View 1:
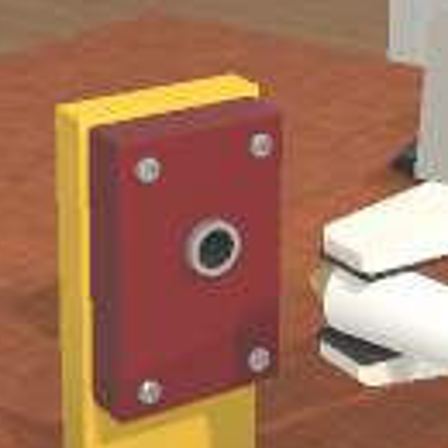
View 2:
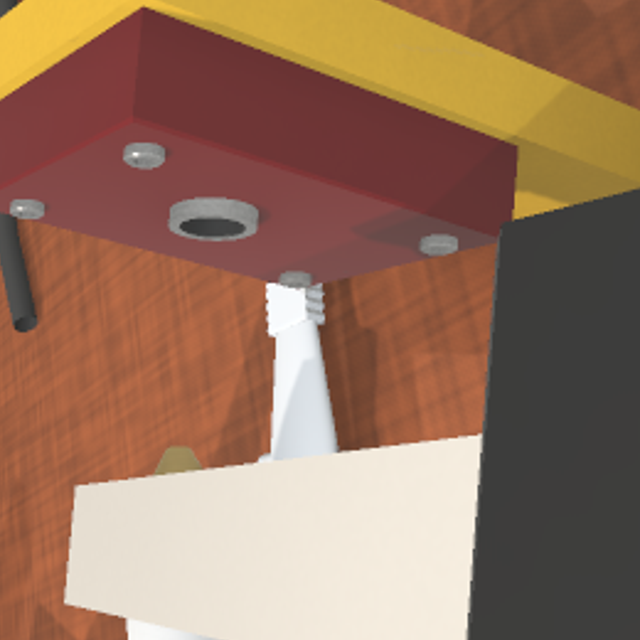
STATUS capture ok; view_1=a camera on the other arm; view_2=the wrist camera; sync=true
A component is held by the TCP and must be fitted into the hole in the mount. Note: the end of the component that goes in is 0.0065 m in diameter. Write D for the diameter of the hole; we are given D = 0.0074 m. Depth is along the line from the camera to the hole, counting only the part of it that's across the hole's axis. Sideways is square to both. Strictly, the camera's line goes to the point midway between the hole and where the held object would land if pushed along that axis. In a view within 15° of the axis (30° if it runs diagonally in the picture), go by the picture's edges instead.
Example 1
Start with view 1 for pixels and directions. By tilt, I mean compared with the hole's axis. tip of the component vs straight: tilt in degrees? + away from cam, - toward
-9.9°

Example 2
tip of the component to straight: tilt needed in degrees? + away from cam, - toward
+9.9°

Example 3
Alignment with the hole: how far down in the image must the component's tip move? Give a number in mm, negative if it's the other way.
+4.6
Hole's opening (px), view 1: (216, 249)
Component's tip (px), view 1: (314, 277)
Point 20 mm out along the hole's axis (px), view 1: (278, 287)
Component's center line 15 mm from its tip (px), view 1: (384, 303)
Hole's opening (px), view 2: (212, 227)
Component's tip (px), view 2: (178, 449)
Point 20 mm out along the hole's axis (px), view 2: (196, 396)
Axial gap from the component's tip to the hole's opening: 26.9 mm
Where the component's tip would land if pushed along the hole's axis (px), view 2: (199, 215)
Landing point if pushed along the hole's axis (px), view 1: (227, 226)

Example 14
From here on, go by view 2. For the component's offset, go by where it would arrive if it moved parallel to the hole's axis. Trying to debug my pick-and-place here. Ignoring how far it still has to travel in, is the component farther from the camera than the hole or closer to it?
Closer

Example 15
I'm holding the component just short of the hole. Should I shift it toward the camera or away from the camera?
I should shift it away from the camera.
